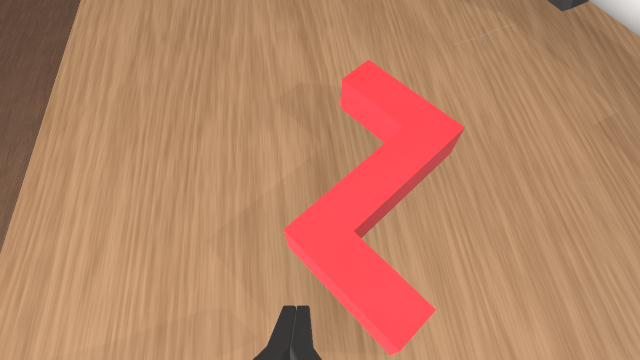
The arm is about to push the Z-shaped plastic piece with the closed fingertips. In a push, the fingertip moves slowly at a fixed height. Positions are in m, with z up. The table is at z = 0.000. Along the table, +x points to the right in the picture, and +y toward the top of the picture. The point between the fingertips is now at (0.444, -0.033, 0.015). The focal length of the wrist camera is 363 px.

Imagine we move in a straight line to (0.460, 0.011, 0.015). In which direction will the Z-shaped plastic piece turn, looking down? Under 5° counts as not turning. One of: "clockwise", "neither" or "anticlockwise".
clockwise

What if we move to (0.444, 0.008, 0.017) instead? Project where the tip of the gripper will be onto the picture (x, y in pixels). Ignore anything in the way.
(296, 208)

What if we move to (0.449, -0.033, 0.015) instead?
(311, 322)

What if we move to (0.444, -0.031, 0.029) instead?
(293, 309)

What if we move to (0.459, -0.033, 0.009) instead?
(338, 324)
